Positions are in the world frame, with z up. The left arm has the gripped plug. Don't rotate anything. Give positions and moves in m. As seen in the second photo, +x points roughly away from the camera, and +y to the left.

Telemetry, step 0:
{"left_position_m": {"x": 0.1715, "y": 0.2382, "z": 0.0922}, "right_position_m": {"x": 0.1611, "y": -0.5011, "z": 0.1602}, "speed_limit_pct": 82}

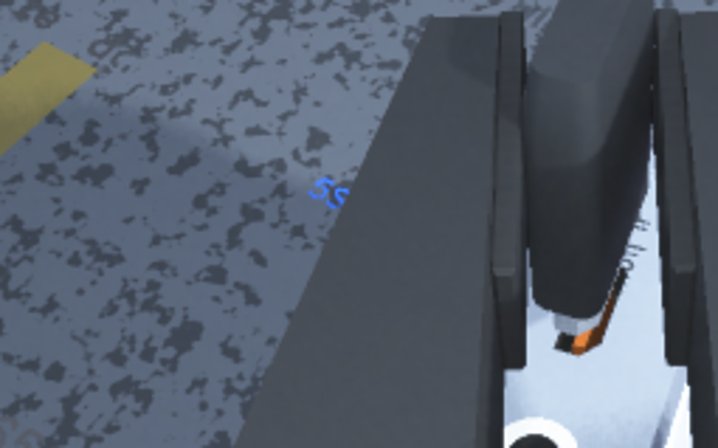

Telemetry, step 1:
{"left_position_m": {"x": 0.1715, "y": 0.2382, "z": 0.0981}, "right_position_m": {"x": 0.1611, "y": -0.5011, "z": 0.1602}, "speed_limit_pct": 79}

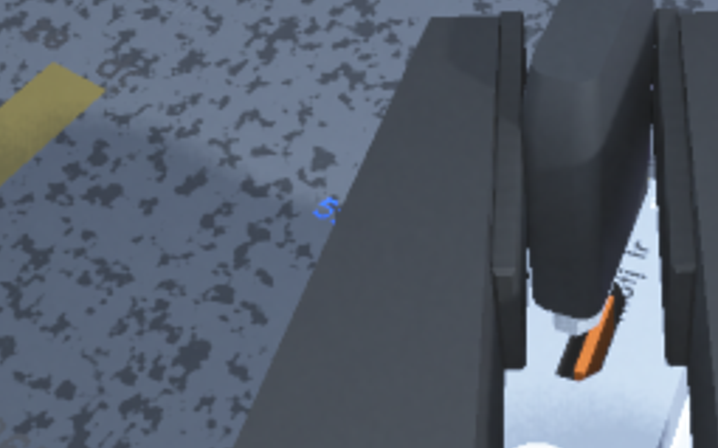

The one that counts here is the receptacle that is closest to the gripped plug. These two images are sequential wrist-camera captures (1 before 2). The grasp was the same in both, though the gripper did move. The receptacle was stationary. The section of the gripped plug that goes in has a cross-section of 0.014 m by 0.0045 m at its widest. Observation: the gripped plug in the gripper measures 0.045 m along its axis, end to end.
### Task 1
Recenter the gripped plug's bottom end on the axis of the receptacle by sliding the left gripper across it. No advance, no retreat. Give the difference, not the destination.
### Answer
{"x": 0.0000, "y": -0.0001, "z": 0.0000}

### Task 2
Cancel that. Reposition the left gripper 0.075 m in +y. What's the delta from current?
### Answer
{"x": 0.0000, "y": 0.0750, "z": 0.0000}

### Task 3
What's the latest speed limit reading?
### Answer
79%
